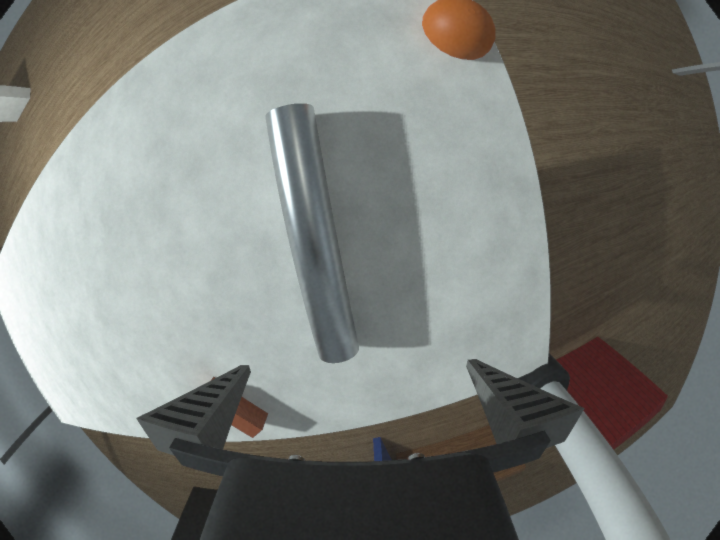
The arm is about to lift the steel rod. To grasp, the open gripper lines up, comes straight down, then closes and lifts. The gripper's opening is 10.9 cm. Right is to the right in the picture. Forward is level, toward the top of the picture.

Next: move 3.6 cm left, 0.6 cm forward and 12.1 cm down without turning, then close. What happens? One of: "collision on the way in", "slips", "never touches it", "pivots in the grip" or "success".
pivots in the grip

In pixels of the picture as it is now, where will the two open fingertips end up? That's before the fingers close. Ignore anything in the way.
(258, 278) and (379, 275)

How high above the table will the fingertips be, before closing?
1.5 cm
